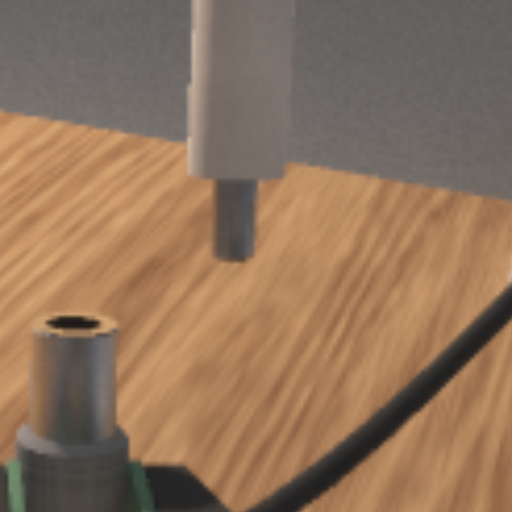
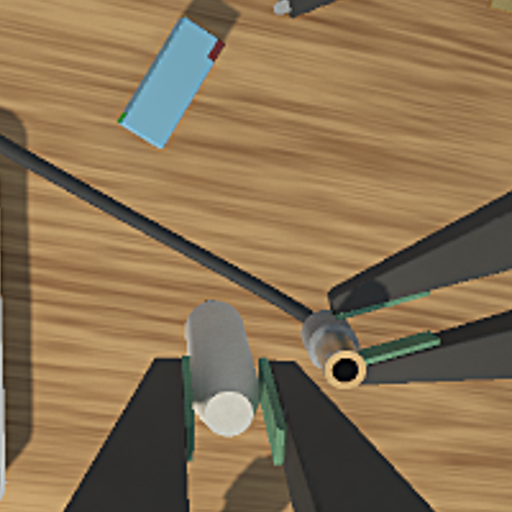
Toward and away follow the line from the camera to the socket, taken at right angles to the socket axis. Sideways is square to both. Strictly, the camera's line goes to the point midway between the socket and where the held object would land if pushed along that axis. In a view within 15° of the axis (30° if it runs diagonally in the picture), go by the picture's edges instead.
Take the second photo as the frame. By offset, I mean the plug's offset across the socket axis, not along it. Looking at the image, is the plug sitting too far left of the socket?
Yes

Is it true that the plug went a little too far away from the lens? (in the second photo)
No

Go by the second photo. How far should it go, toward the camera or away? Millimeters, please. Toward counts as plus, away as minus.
-25 mm
